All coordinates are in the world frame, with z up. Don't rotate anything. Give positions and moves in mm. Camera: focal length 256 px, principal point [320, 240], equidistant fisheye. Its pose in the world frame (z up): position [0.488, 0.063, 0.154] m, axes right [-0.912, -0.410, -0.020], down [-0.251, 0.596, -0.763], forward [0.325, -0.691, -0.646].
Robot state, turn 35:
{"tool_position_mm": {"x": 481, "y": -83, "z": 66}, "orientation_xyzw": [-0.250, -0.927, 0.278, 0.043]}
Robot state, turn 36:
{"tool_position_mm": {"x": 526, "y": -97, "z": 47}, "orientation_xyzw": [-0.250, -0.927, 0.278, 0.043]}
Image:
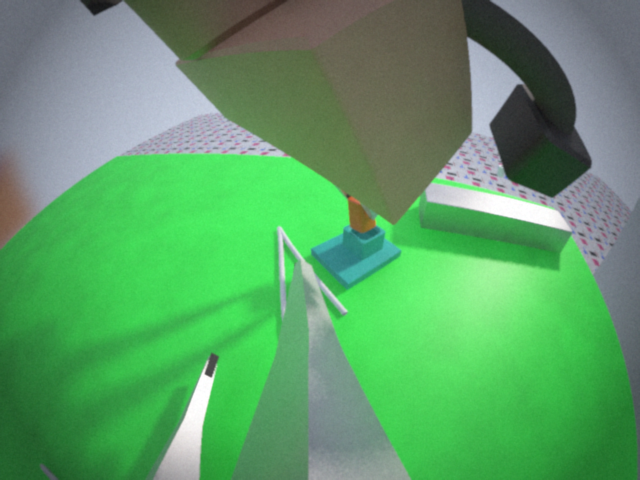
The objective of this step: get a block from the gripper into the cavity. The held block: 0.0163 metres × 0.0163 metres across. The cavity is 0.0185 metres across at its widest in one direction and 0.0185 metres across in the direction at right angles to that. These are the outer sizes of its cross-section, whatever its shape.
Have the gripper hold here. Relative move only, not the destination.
{"x": 0, "y": 0, "z": 0}
